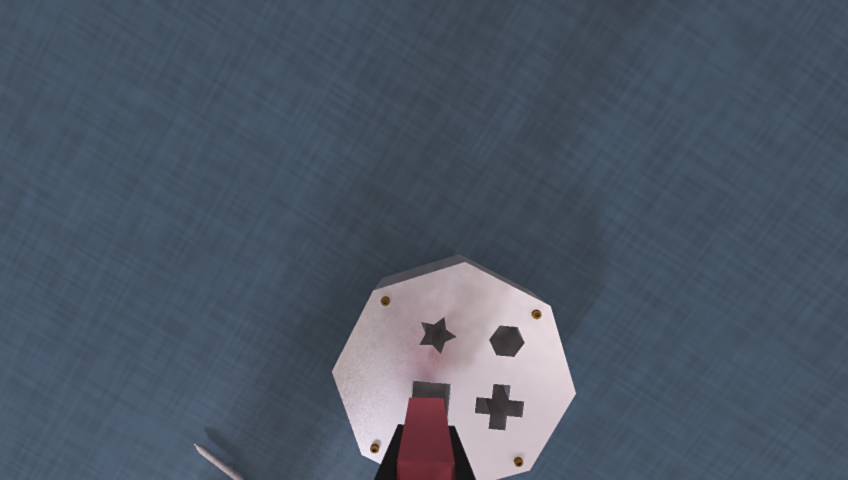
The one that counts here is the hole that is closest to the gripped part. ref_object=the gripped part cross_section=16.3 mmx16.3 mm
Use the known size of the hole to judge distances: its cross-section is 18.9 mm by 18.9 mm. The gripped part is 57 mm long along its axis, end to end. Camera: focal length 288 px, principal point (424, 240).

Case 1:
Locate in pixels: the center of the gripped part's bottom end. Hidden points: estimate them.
(426, 416)

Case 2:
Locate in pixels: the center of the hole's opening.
(430, 401)

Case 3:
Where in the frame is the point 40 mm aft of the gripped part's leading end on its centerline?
(425, 462)

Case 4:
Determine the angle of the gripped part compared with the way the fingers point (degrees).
12 deg

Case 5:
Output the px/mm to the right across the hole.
2.0

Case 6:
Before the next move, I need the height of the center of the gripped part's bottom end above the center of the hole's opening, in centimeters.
1.0 cm

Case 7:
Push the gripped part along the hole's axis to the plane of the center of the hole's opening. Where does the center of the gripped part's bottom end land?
(426, 402)

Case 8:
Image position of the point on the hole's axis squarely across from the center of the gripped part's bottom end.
(430, 414)

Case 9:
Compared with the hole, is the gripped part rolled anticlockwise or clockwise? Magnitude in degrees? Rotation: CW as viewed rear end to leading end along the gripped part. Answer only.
anticlockwise, 4 deg

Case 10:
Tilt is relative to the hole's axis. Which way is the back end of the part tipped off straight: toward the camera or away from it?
The back end is tipped toward the camera.

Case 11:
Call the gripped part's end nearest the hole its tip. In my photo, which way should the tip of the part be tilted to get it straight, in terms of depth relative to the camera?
Toward the camera

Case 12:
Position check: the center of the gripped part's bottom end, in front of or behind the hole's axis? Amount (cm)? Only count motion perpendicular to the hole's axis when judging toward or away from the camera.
behind, 0.1 cm
